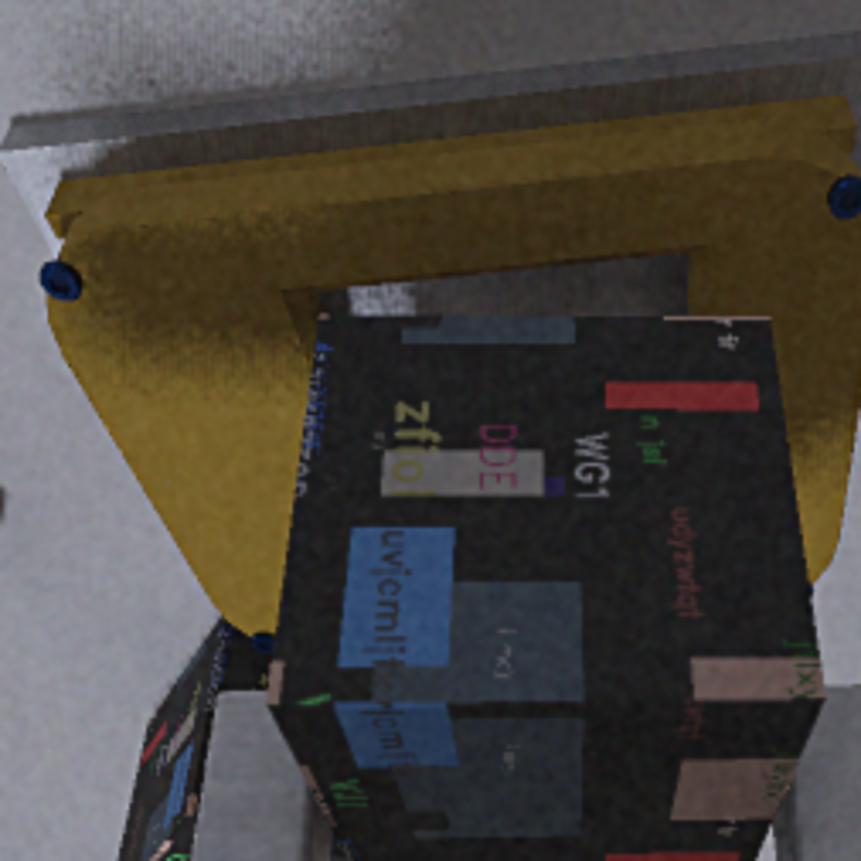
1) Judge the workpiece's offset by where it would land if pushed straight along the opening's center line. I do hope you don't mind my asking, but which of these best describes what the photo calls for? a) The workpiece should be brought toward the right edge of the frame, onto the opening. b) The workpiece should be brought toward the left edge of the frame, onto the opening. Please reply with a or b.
b
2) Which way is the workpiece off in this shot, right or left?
It's off to the right.
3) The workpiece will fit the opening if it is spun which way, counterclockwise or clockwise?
counterclockwise
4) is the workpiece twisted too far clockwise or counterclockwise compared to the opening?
clockwise
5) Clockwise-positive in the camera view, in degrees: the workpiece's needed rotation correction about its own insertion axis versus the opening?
-6°
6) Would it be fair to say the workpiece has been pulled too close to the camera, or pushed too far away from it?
pulled
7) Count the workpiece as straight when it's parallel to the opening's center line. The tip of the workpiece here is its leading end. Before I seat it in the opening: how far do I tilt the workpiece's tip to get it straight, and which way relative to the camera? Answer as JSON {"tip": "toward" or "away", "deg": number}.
{"tip": "away", "deg": 6}
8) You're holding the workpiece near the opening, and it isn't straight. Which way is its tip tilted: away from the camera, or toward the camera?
toward
